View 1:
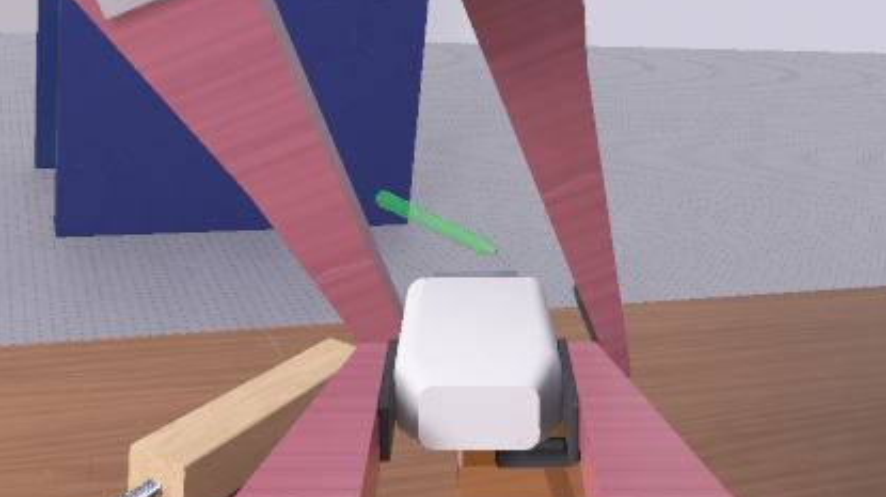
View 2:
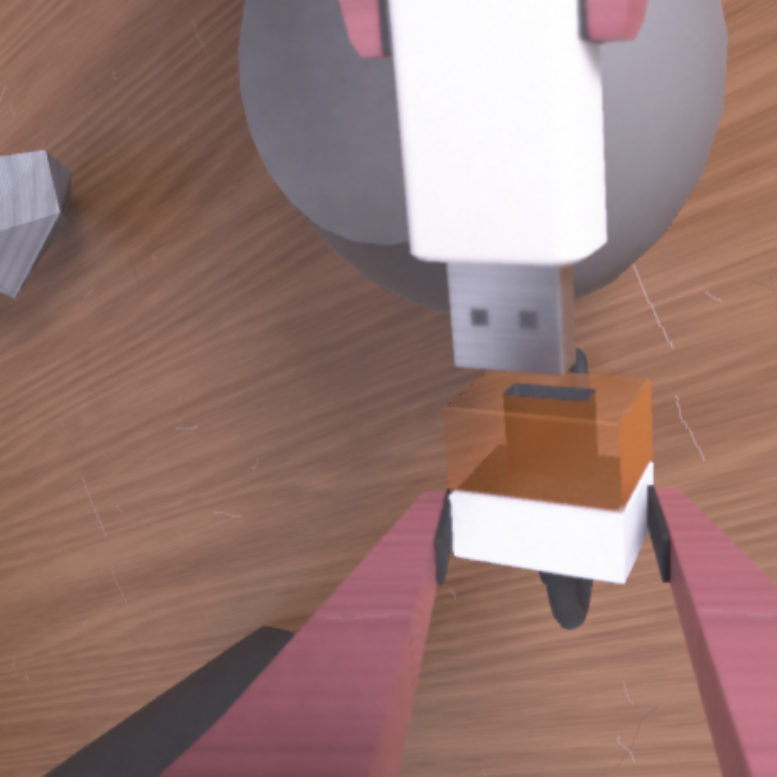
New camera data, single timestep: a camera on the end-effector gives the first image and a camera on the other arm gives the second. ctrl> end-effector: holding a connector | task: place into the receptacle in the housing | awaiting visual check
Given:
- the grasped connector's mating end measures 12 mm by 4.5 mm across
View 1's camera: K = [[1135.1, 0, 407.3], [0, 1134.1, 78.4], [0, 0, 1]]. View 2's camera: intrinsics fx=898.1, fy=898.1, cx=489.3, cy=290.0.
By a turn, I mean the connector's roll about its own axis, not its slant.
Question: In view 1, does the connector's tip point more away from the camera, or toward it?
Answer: away
